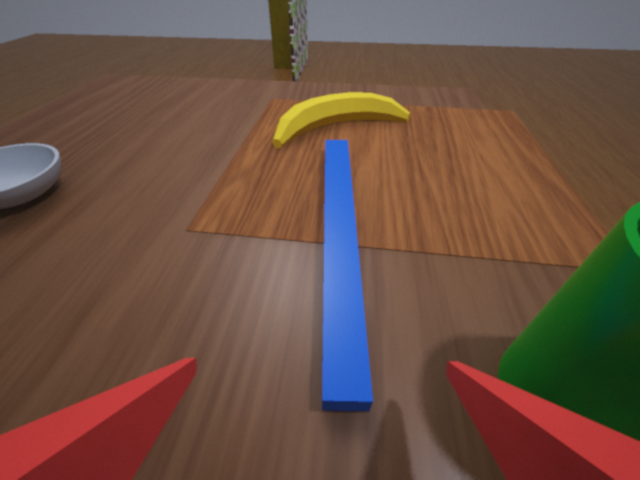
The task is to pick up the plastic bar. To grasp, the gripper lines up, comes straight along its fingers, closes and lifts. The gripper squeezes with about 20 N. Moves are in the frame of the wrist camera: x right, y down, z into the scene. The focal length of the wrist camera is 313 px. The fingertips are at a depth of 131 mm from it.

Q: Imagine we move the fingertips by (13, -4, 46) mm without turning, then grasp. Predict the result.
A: It's held firmly, and lifts cleanly.

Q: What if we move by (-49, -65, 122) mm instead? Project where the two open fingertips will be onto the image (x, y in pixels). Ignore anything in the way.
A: (195, 224) and (324, 225)

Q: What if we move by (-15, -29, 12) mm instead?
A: (173, 290) and (403, 293)

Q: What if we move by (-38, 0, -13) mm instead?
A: (83, 378) and (360, 382)

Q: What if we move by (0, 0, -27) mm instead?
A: (164, 397) and (480, 402)

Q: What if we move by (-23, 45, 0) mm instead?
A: (140, 473) and (390, 476)

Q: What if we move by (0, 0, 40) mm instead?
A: (225, 335) and (416, 337)

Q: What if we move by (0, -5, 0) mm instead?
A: (196, 352) and (446, 355)

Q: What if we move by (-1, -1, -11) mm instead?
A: (182, 374) and (454, 377)
